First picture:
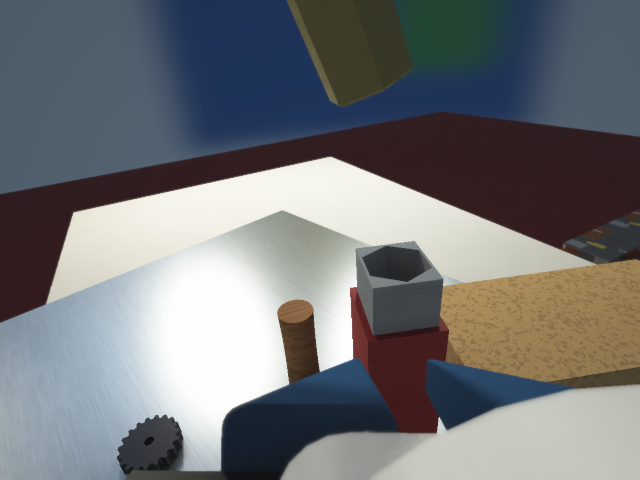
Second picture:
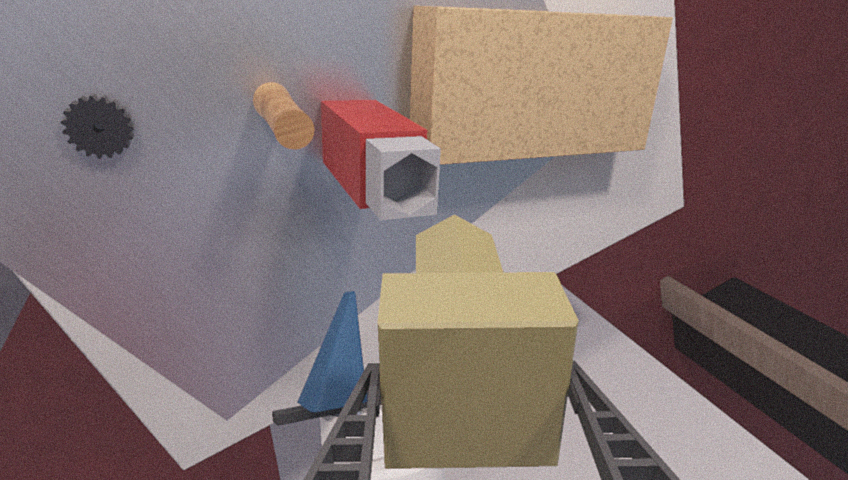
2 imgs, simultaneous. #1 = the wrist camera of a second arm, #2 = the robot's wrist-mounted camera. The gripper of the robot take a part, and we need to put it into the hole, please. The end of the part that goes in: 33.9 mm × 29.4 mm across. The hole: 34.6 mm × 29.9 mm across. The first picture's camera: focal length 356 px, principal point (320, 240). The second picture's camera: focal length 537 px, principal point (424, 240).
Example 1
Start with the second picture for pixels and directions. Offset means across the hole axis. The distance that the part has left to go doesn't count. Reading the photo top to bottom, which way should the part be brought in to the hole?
Toward the top
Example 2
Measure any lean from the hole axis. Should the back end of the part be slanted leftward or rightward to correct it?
It should be slanted rightward.
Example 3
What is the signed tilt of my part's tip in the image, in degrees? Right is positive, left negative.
21°
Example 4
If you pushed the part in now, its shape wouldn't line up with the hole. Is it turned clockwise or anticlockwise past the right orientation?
It's turned anticlockwise past it.
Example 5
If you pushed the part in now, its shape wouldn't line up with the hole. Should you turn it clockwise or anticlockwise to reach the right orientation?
Turn it clockwise.
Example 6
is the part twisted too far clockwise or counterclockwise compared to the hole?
counterclockwise
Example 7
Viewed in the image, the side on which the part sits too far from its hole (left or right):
Left
